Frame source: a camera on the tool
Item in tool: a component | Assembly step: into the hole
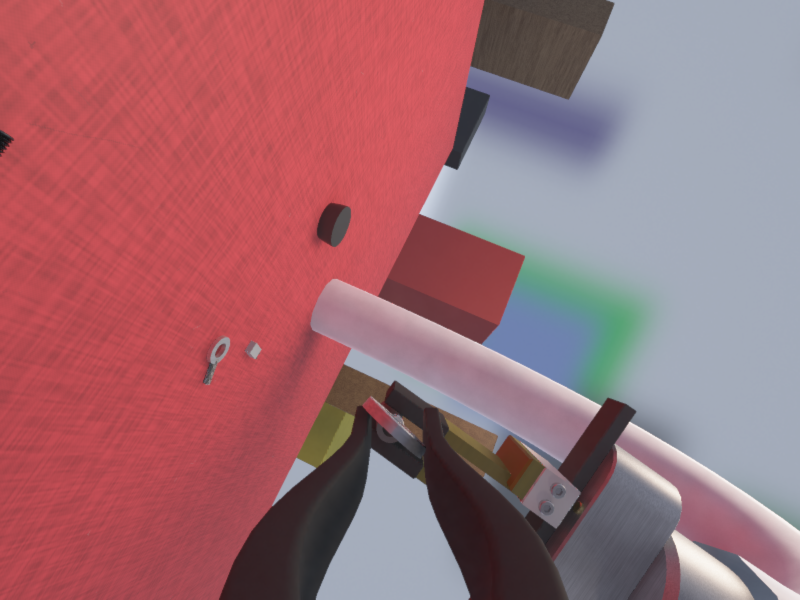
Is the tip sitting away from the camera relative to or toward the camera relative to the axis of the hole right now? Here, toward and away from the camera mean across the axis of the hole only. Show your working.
Tip at (395, 422), hole at (390, 428)
Gap along the axis ≈ 7.9 mm
Pushed straight in, it lands at (394, 415)
Its miss has a component of 12.3 px toward the camera
Scale that way ≈ 2.51 px/mm
Offset = 12.3 / 2.51 = 4.9 mm
So: toward
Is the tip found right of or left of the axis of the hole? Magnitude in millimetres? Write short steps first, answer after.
Tip at (395, 422), hole at (390, 428)
Gap along the axis ≈ 7.9 mm
Pushed straight in, it lands at (394, 415)
Its miss has a component of 5.2 px right
Scale that way ≈ 2.53 px/mm
Offset = 5.2 / 2.53 = 2.1 mm
So: right, 2.1 mm
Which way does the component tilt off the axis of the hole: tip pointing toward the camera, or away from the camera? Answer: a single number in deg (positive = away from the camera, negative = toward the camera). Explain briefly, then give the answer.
If it were straight, the component would be seen about 17° from end-on
It's seen about 2° from end-on
Its rear end leans 17 - 2 = 15° toward the camera, so its tip points away from the camera
So: 15
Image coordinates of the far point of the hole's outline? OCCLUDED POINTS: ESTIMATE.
(391, 436)
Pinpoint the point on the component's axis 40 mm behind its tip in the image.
(394, 428)
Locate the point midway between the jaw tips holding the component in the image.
(397, 425)
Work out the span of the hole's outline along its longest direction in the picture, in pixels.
16 px
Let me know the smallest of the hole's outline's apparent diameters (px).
16 px
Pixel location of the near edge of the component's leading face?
(394, 414)
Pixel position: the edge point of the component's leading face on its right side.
(402, 421)
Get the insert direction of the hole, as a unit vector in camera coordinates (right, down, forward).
[-0.05, -0.02, 1.00]
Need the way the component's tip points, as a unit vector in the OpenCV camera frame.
[0.01, 0.24, 0.97]
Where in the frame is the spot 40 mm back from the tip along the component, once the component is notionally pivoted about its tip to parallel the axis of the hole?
(402, 466)
